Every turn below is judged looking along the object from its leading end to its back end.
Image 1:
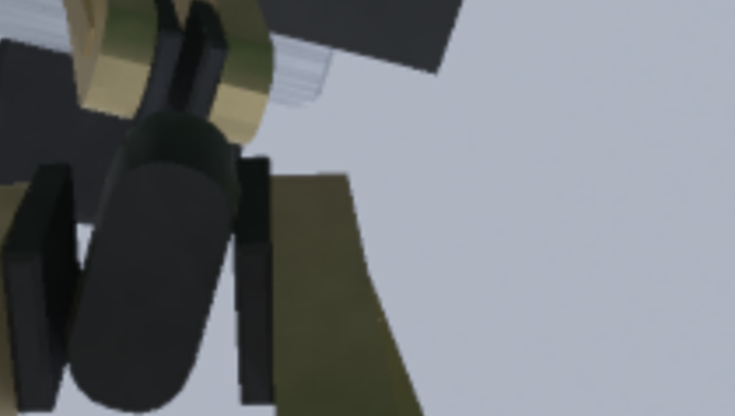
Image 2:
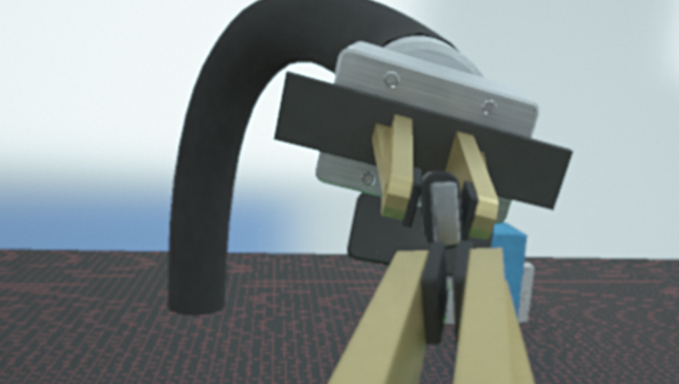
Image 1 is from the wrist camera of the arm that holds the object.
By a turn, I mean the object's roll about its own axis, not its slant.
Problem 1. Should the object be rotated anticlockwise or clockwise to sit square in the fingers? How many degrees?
clockwise, 18°
